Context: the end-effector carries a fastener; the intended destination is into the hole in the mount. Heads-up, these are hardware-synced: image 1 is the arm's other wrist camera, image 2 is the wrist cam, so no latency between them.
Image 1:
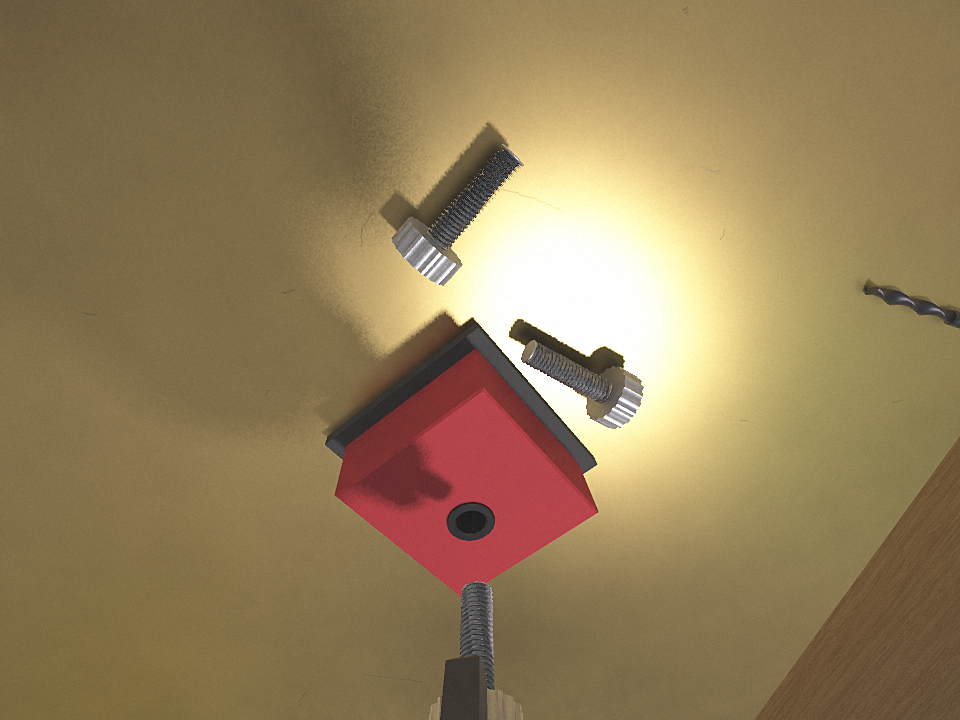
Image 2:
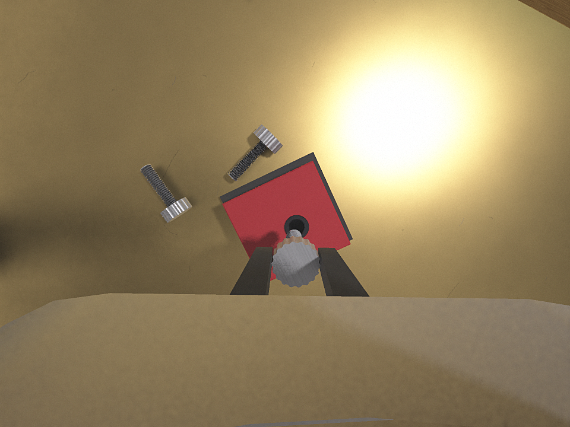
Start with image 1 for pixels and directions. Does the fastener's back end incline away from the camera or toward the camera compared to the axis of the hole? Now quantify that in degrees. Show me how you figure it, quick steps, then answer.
Tip at (476, 591)
10 mm back along its center line: (476, 626)
If it were straight, that would be at (480, 625)
The difference has a component of 0.3 px away from the camera
At about 2.81 px/mm, that's 0.3 / 2.81 = 0.1 mm
Its back end leans asin(0.1 / 10) = 1° that way, so its tip points toward the camera
=> away, 1 degree
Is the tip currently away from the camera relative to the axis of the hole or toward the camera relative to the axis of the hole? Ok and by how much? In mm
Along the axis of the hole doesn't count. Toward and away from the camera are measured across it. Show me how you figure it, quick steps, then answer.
Tip at (476, 591), hole at (471, 523)
Gap along the axis ≈ 26.6 mm
Pushed straight in, it lands at (469, 517)
Its miss has a component of 6.0 px toward the camera
Scale that way ≈ 2.52 px/mm
Offset = 6.0 / 2.52 = 2.4 mm
=> toward, 2.4 mm
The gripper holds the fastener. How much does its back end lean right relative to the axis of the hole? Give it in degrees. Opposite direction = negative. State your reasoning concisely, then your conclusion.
Tip at (476, 591)
10 mm back along its center line: (476, 626)
If it were straight, that would be at (480, 625)
The difference has a component of 3.6 px left
At about 4.19 px/mm, that's 3.6 / 4.19 = 0.9 mm
Its back end leans asin(0.9 / 10) = 5° that way, so its tip points right
=> -5
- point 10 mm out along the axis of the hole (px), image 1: (473, 548)
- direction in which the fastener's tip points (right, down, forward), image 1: [0.00, -0.45, 0.89]
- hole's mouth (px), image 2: (296, 227)
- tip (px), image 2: (293, 236)
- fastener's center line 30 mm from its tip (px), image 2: (295, 258)
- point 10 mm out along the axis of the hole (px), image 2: (297, 230)
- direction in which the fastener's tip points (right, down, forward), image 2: [0.01, -0.22, 0.98]
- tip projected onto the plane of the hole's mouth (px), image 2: (292, 227)
